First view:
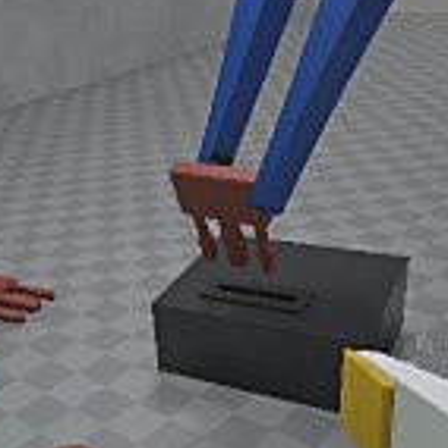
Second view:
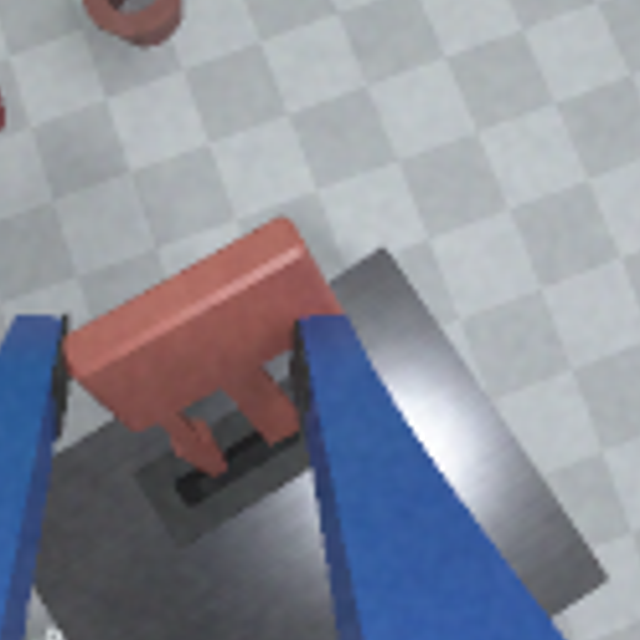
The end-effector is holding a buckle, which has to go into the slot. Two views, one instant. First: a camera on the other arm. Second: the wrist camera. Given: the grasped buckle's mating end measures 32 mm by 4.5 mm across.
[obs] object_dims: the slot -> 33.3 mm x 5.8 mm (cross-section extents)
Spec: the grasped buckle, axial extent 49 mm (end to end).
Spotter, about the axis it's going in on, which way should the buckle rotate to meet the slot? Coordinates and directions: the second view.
Counterclockwise

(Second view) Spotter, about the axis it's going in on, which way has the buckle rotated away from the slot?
Clockwise

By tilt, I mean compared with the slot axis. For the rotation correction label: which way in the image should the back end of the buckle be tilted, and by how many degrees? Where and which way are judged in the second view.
Right, 11°

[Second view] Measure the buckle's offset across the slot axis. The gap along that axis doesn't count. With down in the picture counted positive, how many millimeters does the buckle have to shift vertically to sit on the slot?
3.4 mm

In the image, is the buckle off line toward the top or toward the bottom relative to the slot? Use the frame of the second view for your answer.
Toward the top

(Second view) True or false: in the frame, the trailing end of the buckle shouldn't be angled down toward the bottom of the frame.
False

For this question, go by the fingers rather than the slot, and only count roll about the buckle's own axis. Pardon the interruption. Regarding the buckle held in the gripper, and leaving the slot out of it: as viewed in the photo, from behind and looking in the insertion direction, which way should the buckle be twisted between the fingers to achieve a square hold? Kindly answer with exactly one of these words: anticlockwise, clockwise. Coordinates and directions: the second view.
clockwise

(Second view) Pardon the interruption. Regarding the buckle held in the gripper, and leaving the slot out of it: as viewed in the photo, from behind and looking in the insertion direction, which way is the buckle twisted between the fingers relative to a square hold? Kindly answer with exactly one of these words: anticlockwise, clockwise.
anticlockwise

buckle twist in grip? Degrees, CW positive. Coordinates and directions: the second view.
-22°

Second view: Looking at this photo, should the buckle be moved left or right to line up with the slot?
It should be moved left.

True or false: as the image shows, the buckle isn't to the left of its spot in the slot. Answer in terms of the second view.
True

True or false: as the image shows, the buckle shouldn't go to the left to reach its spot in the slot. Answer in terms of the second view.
False
